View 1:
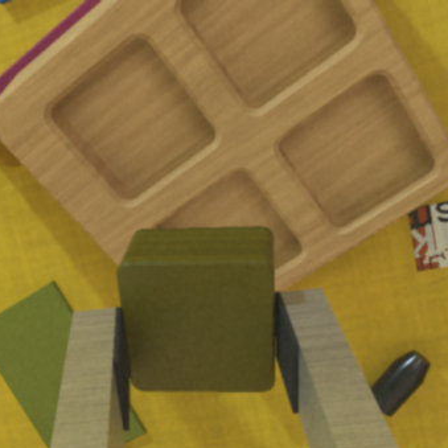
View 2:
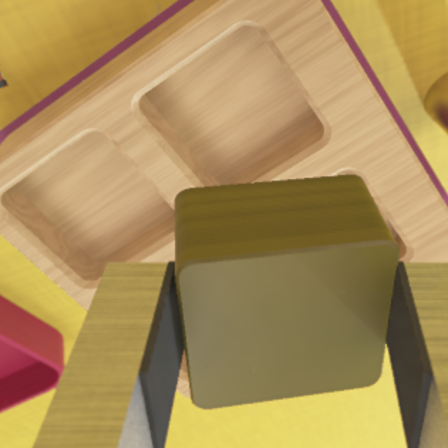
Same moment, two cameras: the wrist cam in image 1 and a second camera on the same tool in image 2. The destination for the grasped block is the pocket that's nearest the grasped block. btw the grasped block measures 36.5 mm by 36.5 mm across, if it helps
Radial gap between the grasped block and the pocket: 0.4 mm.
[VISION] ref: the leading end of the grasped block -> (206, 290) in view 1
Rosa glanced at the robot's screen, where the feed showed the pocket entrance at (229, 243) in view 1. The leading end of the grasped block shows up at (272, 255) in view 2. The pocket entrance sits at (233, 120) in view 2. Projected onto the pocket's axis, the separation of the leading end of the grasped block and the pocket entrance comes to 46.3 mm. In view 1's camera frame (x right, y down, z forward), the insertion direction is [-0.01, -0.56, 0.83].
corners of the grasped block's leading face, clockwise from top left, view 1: (133, 229), (272, 227), (273, 346), (147, 346)
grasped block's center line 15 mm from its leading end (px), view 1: (200, 318)
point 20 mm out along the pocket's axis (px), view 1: (231, 273)
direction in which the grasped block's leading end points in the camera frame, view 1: [0.09, -0.49, 0.87]
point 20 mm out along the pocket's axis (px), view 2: (233, 153)
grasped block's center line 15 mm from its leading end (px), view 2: (284, 307)
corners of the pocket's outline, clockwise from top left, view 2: (131, 104), (251, 21), (330, 136), (218, 206)
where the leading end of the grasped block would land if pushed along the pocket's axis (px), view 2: (262, 156)
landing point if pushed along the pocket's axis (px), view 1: (204, 215)
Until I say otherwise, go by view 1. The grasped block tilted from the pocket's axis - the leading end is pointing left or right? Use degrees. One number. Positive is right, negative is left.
+5
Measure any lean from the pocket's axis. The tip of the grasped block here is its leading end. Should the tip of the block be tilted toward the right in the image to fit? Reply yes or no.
no
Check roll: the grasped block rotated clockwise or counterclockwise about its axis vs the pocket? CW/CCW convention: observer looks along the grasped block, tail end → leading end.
clockwise
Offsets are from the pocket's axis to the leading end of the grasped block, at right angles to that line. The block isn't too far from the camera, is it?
No, it isn't.
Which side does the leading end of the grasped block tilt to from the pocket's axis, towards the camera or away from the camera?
away
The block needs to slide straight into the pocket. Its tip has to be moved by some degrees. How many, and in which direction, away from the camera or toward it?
4 degrees, toward the camera.
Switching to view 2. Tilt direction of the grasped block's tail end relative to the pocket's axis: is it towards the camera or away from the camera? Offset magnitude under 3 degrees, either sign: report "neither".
away
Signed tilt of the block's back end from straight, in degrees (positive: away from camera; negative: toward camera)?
+5°
